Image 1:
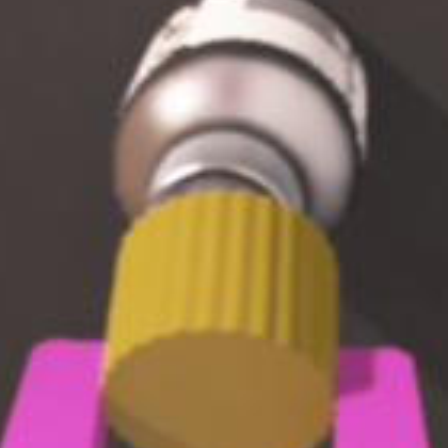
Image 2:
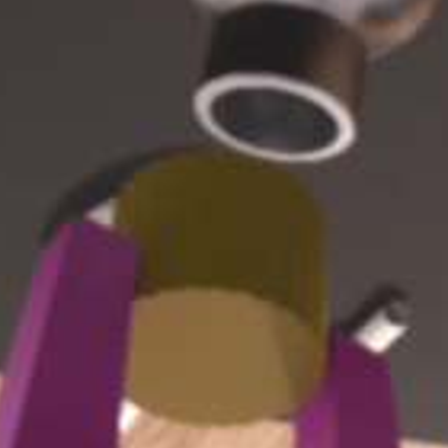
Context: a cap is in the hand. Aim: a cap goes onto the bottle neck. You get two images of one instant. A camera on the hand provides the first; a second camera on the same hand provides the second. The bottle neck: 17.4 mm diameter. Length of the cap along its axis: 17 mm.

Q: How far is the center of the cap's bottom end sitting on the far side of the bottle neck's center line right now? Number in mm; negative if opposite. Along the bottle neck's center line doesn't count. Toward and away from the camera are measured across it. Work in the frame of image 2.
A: +1.4
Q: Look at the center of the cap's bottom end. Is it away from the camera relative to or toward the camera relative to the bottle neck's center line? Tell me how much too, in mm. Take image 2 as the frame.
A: Away, 1.4 mm
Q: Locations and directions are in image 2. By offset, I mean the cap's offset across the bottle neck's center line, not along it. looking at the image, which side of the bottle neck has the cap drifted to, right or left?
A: left
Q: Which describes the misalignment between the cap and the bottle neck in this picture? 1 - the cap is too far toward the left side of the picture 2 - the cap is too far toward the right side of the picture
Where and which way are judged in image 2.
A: 1
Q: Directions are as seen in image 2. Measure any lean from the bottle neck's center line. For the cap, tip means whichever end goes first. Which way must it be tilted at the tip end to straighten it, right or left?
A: right
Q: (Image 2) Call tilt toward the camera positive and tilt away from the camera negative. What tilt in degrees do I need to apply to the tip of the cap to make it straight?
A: +18°
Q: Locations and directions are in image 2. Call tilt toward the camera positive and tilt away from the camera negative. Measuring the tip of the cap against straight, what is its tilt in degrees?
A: -18°
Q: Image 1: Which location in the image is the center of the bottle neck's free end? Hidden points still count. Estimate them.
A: [217, 237]
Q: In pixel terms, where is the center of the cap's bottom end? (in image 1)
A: [227, 268]
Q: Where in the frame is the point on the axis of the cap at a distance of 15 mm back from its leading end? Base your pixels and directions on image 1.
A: [219, 385]
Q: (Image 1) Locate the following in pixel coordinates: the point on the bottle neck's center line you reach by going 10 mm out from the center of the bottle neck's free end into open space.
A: [207, 279]
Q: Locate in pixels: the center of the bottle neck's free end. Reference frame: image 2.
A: [274, 121]
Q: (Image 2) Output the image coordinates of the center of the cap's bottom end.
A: [218, 226]
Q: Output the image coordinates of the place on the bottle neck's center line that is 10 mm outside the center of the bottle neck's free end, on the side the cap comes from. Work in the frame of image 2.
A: [256, 205]
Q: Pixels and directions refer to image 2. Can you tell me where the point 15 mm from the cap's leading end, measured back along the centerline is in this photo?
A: [210, 342]
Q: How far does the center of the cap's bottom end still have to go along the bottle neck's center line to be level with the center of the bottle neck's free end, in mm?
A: 12.6 mm
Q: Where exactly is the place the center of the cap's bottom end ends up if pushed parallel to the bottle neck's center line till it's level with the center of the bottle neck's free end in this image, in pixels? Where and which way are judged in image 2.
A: [242, 121]
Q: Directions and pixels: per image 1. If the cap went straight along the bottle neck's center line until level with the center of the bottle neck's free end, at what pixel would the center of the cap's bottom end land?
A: [239, 216]
